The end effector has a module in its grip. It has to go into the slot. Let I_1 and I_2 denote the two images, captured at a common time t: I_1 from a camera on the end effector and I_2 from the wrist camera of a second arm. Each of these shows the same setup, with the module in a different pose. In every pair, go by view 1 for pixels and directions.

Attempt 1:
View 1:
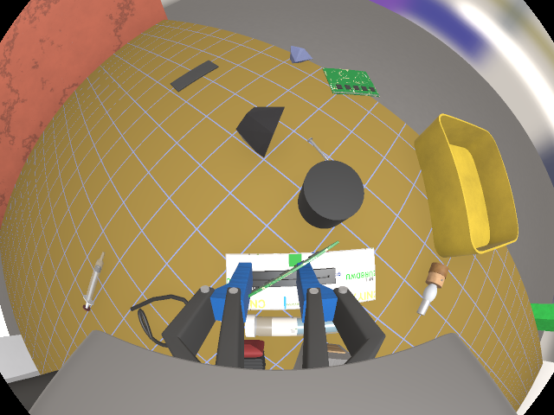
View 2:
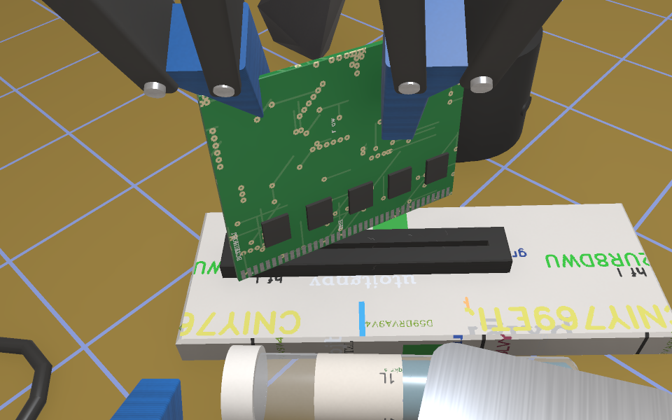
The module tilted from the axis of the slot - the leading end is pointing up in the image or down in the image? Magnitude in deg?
down, 4°
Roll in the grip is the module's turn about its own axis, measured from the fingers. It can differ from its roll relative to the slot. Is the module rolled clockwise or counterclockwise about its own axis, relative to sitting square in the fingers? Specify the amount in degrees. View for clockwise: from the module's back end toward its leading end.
counterclockwise, 31°
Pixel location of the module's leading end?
(281, 275)

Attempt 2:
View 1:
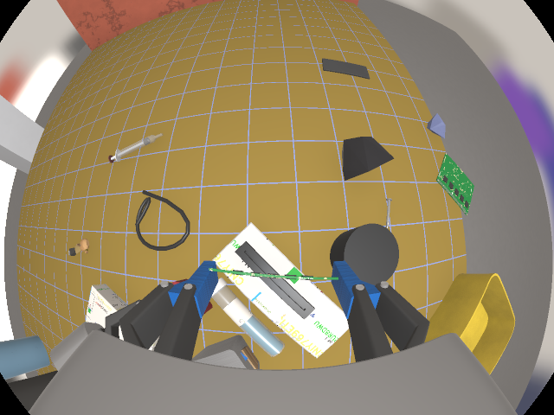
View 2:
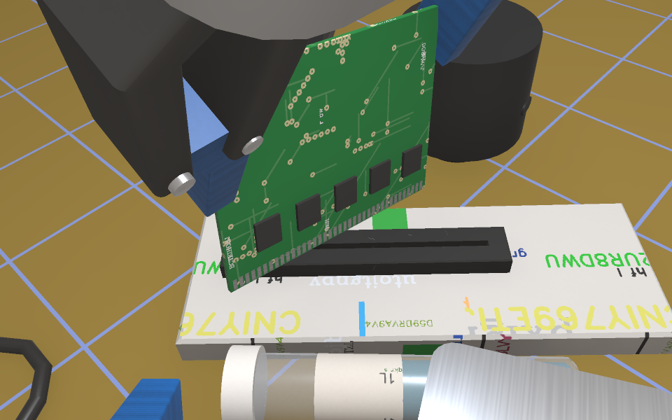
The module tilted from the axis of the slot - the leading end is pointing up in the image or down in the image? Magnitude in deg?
down, 5°
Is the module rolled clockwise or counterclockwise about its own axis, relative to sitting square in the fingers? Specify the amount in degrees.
clockwise, 4°
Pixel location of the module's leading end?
(268, 275)

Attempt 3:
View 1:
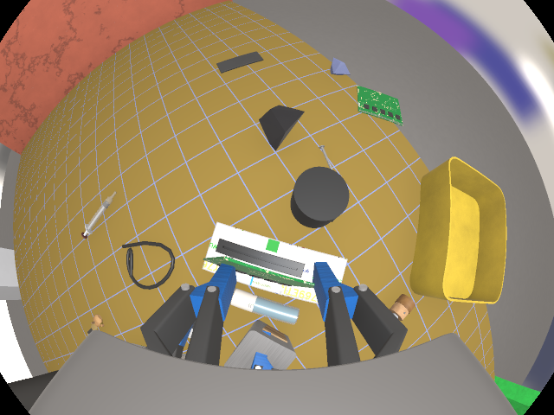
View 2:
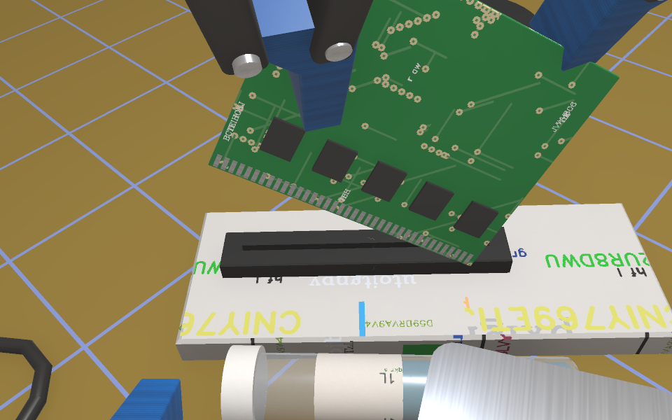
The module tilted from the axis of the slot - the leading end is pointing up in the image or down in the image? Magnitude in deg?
down, 3°
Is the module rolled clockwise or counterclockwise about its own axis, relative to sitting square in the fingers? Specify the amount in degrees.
clockwise, 15°
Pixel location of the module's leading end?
(246, 273)

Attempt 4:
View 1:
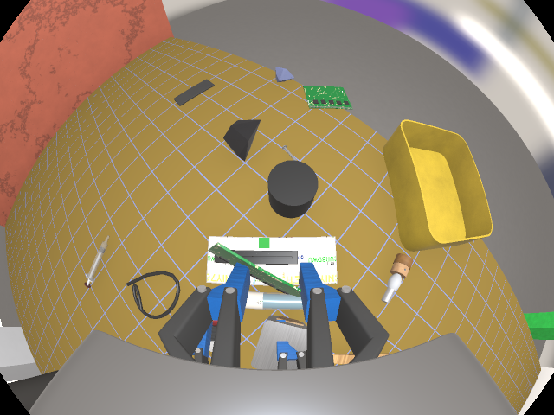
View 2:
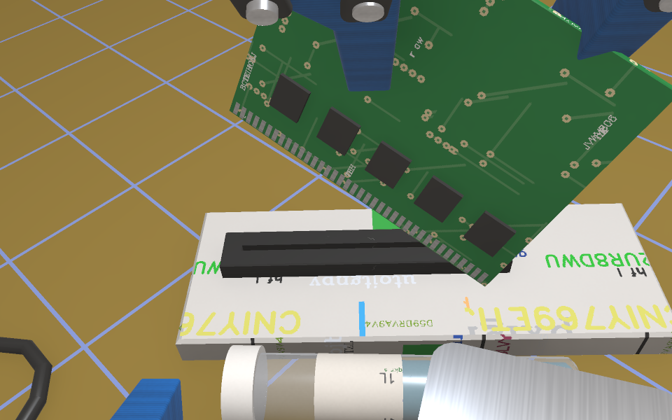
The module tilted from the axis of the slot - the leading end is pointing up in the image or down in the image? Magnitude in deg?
up, 2°
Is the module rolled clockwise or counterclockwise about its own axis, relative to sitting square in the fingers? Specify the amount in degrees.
clockwise, 28°
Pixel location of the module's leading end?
(247, 272)
